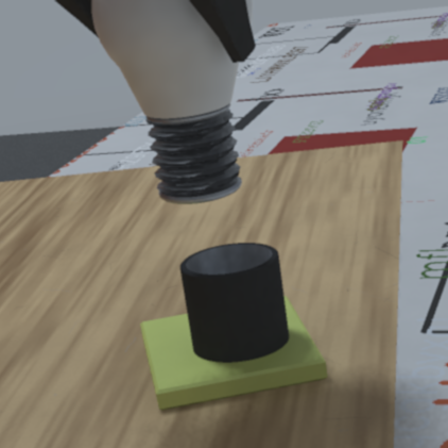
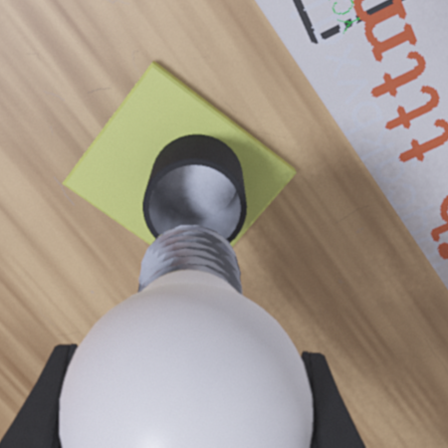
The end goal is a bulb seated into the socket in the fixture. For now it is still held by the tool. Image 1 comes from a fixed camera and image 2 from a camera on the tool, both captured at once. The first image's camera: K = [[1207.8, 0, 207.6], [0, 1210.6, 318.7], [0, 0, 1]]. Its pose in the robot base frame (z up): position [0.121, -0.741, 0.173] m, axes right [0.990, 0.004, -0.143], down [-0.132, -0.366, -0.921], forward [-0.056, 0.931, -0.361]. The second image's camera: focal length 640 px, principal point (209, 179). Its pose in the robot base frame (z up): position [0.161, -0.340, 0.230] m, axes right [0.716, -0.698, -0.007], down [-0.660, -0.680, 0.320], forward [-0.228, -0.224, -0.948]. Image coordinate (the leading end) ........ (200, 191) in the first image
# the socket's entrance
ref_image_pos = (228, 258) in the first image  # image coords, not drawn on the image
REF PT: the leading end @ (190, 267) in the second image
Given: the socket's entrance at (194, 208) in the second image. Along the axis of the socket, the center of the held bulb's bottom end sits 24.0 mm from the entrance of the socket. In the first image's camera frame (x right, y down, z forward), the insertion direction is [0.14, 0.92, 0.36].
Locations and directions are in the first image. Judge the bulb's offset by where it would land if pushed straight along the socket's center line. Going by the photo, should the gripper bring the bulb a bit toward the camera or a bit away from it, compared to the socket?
A bit away from the camera, 5 mm.
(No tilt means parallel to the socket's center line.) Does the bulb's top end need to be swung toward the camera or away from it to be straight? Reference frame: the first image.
The top end needs to be swung away from the camera.
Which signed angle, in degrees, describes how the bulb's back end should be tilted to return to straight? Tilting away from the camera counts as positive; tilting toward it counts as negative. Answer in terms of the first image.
+2°
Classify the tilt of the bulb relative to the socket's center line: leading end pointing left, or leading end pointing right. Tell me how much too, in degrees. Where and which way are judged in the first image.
0°
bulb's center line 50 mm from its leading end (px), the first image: (175, 22)
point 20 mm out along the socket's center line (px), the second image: (192, 236)
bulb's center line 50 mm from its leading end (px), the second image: (187, 391)
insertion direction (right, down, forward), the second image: [0.01, -0.32, 0.95]
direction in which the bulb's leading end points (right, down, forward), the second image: [-0.01, -0.34, 0.94]
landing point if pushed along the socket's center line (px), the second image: (193, 231)
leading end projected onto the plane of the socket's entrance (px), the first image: (211, 266)
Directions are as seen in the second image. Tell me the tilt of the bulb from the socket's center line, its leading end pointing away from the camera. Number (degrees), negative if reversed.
-1
